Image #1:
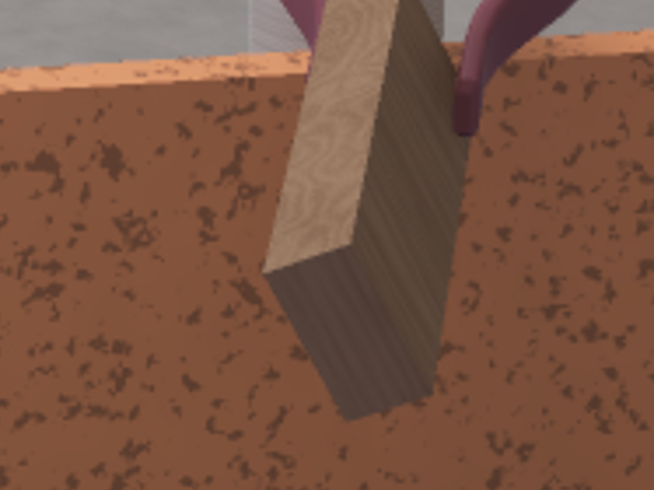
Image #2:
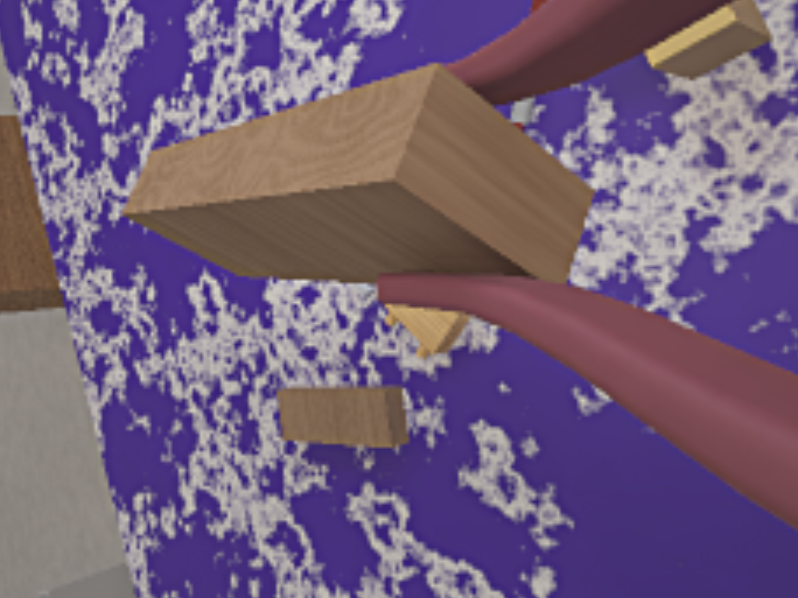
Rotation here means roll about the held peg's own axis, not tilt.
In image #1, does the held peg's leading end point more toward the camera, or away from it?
Toward
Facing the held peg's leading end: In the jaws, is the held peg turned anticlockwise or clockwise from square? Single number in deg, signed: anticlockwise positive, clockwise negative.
26.2
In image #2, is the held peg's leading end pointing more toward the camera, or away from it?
Away
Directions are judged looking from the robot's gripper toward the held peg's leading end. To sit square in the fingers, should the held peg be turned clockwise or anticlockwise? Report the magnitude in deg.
26.2° anticlockwise
